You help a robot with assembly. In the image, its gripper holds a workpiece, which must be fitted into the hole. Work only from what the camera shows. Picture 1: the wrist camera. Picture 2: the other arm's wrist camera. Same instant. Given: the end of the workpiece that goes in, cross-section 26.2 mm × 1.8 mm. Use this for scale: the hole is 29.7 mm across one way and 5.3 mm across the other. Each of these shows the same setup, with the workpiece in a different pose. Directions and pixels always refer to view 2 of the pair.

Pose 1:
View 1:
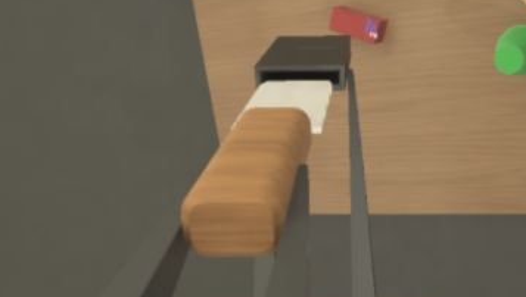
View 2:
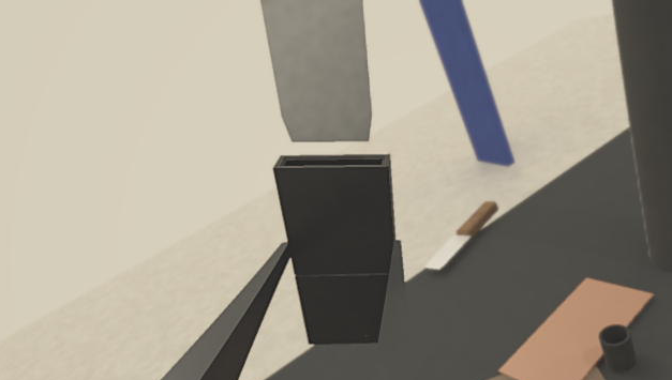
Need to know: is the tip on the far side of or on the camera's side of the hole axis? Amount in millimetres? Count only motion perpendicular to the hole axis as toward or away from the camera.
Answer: 0 mm
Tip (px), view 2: x=330, y=141
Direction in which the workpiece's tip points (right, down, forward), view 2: [0.00, 0.83, 0.55]
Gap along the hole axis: 6 mm

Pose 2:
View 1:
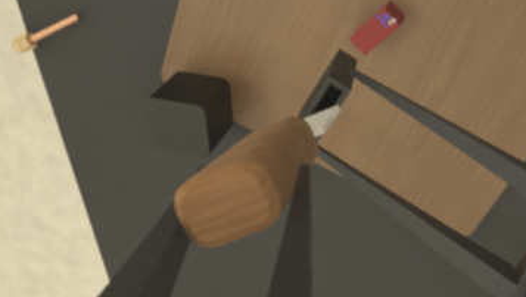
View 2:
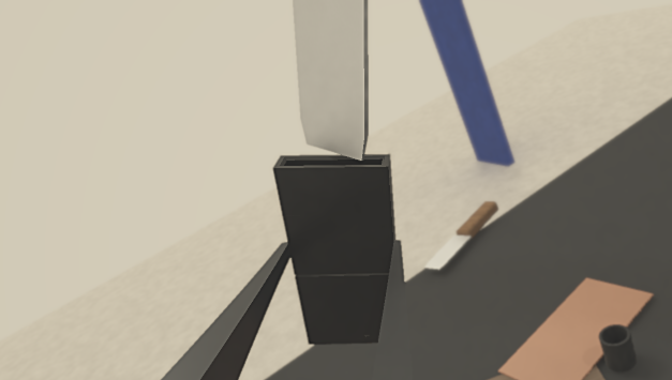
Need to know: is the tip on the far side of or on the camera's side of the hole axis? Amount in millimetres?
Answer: Far side, 3 mm
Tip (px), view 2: x=334, y=152
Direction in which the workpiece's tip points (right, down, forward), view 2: [-0.07, 0.88, 0.47]
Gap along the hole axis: 2 mm
